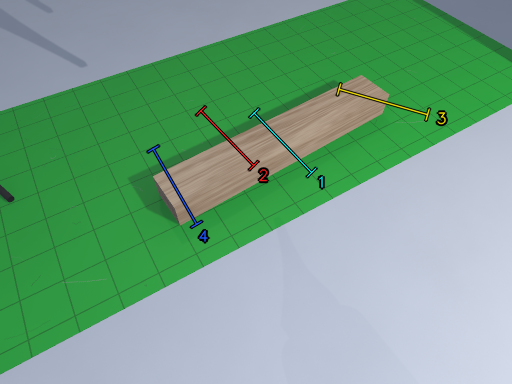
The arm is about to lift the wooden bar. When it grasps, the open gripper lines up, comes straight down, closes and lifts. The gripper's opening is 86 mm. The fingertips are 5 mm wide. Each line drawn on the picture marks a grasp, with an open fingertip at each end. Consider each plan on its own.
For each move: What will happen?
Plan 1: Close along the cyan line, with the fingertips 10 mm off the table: It's held firmly, and lifts cleanly.
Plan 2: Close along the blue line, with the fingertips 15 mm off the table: It's held firmly, and lifts cleanly.
